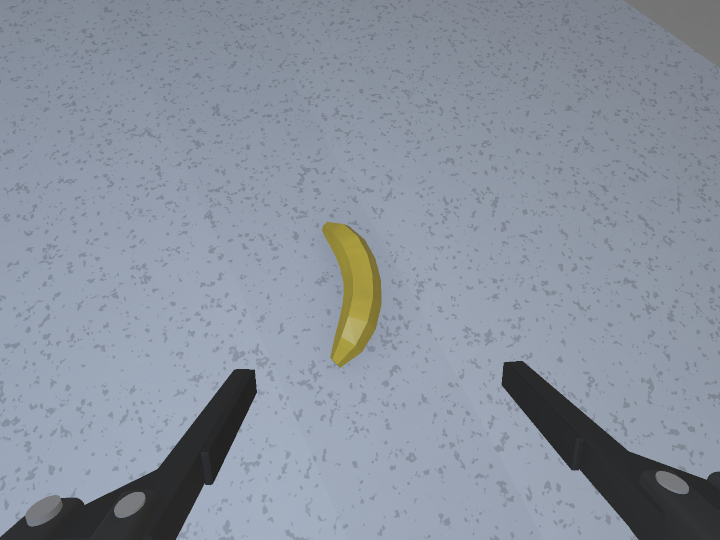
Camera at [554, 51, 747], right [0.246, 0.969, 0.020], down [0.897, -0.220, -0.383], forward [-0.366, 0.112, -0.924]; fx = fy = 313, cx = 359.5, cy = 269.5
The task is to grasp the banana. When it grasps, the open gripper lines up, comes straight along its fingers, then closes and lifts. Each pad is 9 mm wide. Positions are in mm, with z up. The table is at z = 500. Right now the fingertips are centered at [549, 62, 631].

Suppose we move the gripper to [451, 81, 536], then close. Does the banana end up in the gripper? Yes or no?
No

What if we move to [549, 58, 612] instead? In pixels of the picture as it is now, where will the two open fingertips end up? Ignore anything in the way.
[260, 385] and [472, 379]

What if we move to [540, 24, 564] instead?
[218, 388] and [376, 383]
